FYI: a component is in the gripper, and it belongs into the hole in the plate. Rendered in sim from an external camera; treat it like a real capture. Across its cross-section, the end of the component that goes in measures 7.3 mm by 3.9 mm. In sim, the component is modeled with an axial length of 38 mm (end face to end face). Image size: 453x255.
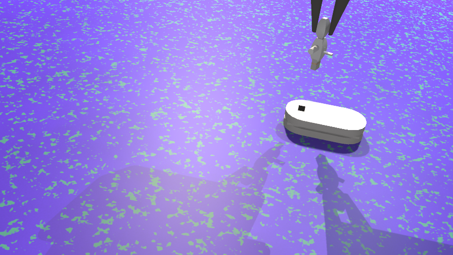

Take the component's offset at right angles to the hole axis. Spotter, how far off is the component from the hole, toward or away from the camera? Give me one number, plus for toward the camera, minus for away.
-10 mm

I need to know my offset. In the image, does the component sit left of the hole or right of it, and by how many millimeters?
Right of it, 3 mm
